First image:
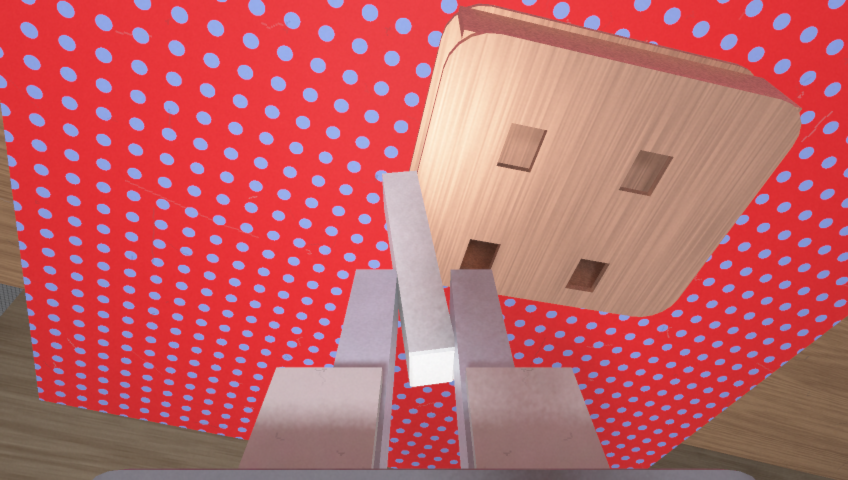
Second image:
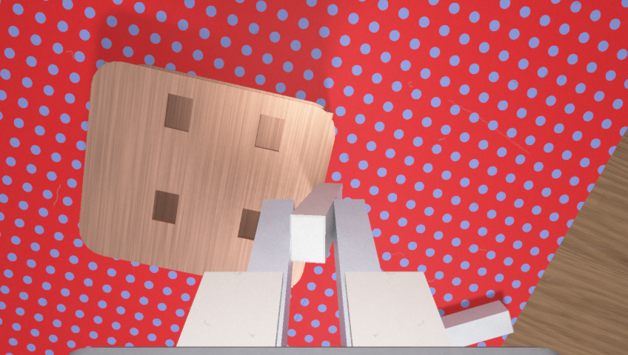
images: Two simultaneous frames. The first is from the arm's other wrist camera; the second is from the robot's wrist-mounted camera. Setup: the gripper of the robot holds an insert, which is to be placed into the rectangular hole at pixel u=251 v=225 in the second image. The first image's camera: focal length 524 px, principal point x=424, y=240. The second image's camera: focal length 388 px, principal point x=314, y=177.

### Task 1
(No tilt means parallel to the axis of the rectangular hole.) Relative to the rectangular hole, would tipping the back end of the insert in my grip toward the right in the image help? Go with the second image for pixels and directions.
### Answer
Yes
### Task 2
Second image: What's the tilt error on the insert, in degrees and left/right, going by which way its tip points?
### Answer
10° right
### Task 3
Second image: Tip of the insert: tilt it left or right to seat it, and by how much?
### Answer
Left by 10°
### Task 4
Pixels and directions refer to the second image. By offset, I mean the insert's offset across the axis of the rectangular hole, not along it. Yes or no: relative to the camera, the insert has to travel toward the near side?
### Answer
No
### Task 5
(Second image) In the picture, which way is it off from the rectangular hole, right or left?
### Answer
right
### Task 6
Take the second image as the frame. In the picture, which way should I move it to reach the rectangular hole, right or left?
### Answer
left
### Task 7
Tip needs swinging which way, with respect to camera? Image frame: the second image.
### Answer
Toward the camera.
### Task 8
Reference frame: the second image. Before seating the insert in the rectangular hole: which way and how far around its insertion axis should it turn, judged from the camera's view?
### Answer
clockwise 13°
